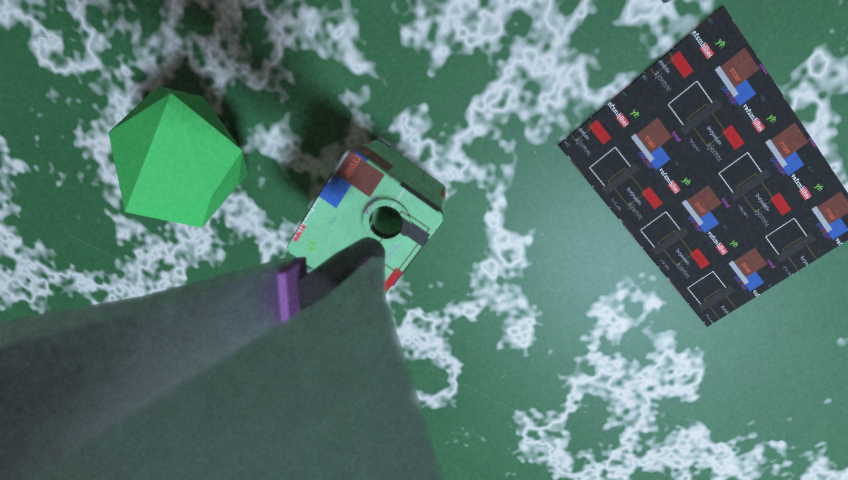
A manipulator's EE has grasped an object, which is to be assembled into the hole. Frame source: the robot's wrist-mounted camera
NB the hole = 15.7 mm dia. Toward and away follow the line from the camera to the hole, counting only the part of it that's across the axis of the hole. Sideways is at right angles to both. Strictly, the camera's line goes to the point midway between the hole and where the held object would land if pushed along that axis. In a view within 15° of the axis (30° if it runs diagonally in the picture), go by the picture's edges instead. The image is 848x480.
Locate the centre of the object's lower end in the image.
(369, 253)
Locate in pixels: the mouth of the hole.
(385, 222)
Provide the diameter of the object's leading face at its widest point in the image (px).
33
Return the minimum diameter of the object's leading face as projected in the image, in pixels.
29
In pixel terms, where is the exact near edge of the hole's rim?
(394, 208)
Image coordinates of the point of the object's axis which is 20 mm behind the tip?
(347, 275)
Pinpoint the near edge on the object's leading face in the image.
(377, 240)
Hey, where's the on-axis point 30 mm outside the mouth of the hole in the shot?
(372, 243)
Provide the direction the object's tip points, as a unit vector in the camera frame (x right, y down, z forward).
[0.22, -0.31, 0.92]
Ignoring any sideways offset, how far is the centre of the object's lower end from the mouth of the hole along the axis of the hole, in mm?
42.3 mm
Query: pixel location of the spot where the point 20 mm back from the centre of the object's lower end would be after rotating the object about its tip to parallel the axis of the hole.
(356, 275)
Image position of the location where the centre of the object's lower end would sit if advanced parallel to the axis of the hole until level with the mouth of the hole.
(389, 220)
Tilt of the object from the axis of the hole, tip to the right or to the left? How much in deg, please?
7° right
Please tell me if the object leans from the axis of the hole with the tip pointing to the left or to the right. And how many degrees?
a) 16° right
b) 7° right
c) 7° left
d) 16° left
b
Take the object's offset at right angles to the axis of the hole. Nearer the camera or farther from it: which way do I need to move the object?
Farther from it.
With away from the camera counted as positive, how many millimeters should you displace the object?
1.6 mm
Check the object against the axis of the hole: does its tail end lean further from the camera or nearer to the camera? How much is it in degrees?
5° further
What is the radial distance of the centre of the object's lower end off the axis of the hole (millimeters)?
1.8
